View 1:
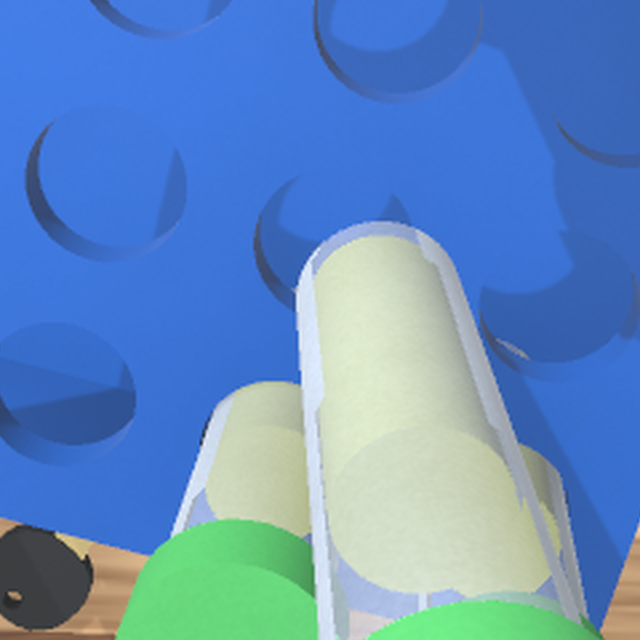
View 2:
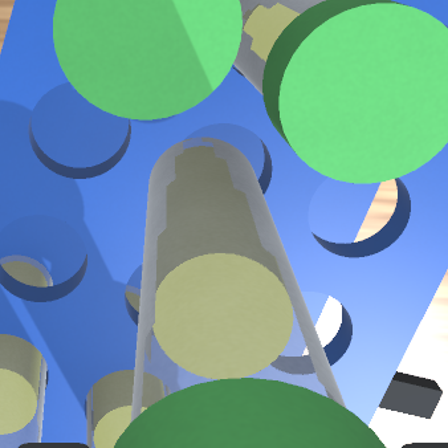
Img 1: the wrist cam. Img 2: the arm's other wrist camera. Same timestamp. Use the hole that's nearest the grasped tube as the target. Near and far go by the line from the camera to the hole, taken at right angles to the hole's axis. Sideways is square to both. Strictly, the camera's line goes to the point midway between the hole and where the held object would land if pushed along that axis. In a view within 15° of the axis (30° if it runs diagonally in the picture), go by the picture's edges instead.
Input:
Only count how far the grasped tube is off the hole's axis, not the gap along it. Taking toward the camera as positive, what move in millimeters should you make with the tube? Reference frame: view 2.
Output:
-5.1 mm
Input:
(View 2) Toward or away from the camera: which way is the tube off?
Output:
Toward the camera
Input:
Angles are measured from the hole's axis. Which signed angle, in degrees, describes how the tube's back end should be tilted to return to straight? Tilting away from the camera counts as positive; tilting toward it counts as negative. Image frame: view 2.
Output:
+5°
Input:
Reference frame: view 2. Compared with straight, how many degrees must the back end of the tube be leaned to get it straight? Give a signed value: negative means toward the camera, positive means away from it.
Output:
+5°
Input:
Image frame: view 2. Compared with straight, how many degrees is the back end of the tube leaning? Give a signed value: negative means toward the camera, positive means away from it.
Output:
-5°
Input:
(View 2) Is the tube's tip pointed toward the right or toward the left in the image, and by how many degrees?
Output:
Toward the right, 4°
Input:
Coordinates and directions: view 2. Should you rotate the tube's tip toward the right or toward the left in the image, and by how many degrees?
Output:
Toward the left, 4°
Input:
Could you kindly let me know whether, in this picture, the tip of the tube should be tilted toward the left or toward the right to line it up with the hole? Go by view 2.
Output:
The tip should be tilted toward the left.
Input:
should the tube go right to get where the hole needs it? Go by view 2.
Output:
yes
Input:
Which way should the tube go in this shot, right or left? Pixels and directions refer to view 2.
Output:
It should go right.
